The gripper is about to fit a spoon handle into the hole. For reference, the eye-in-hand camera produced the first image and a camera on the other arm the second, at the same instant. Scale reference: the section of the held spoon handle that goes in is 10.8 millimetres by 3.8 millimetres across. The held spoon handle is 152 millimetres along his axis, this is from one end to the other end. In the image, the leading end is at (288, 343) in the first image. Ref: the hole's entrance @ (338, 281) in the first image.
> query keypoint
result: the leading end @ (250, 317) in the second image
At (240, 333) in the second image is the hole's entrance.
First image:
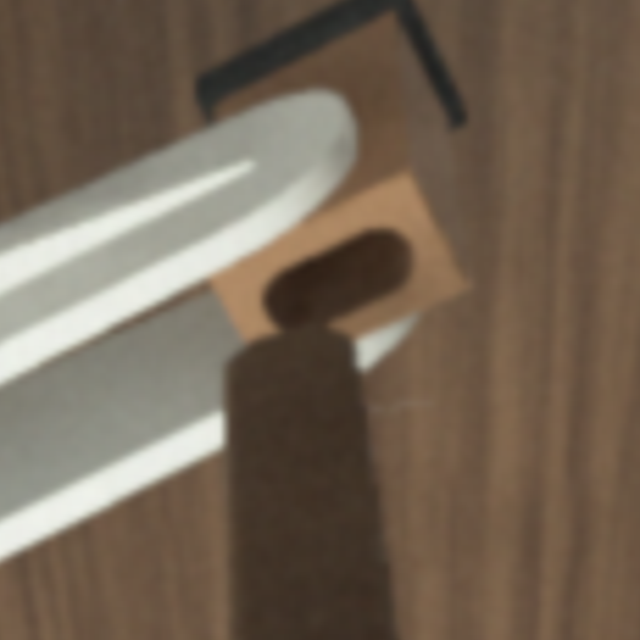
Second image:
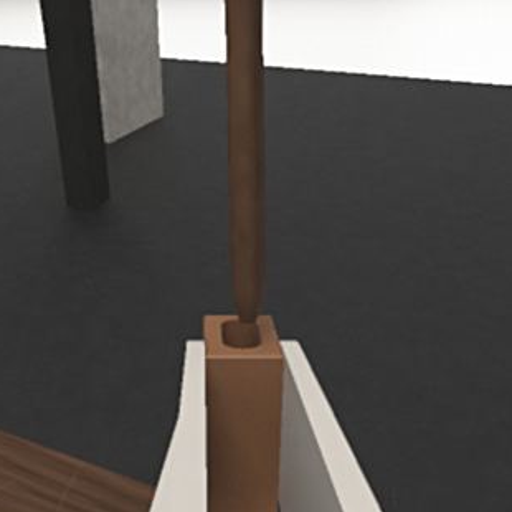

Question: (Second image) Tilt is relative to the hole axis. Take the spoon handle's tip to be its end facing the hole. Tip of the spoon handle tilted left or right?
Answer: Right
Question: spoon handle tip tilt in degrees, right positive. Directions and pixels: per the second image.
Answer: 2
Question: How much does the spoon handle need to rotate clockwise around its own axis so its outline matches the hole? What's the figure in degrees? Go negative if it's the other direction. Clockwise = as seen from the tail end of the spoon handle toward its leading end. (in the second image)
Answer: -14
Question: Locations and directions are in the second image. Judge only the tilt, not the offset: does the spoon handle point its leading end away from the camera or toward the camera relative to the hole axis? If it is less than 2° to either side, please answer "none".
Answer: toward
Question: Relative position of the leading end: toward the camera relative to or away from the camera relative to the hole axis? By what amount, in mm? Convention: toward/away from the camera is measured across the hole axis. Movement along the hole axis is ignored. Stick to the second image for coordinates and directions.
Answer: toward, 4.9 mm
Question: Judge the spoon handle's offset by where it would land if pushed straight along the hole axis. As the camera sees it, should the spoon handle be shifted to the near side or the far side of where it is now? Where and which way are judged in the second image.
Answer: the far side
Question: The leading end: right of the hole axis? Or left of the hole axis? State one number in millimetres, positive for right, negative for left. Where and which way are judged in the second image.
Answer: 1.3
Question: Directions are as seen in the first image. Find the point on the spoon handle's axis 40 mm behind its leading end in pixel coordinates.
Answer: (308, 596)
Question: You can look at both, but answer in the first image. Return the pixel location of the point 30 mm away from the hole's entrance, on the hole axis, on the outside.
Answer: (346, 472)
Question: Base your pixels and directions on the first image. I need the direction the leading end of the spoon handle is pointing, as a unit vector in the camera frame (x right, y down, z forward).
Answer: [0.01, -0.56, 0.83]
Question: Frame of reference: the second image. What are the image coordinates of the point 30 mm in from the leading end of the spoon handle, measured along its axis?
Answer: (246, 99)
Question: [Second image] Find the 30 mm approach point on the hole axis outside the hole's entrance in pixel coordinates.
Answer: (244, 131)
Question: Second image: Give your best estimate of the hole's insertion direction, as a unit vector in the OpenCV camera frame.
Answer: [0.00, 0.95, 0.32]
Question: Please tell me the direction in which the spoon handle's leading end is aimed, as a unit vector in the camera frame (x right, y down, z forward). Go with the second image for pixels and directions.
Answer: [0.04, 0.96, 0.27]
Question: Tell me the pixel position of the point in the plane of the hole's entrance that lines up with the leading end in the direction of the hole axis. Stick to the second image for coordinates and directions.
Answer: (249, 345)
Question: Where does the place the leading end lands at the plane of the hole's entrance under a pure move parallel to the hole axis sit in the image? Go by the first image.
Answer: (288, 318)
